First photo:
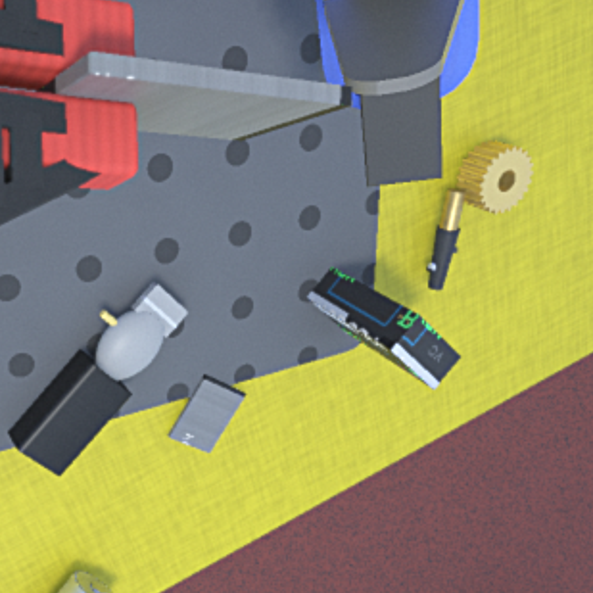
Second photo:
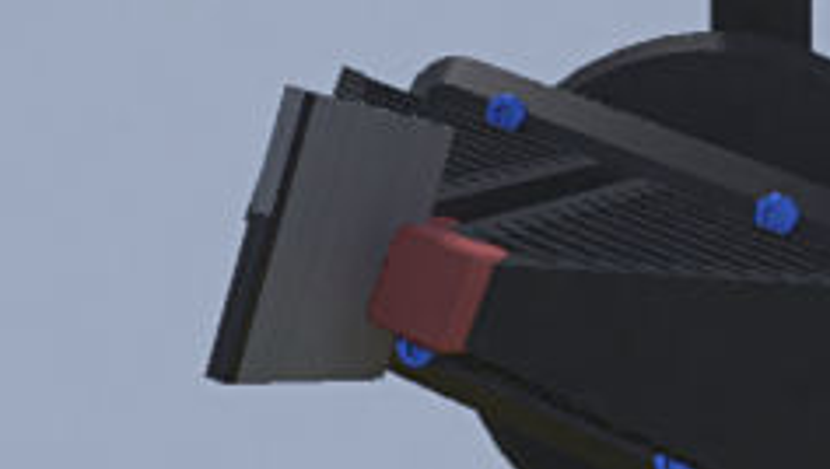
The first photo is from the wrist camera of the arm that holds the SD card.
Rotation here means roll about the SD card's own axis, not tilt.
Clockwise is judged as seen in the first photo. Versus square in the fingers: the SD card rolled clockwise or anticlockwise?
clockwise
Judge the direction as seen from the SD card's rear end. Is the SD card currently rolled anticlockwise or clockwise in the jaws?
clockwise
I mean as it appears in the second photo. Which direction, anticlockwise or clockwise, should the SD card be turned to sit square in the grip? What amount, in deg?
clockwise, 5°
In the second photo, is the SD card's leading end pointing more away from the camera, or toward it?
toward
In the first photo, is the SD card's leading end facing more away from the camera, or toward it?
away
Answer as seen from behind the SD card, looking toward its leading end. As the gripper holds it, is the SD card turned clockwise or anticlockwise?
clockwise
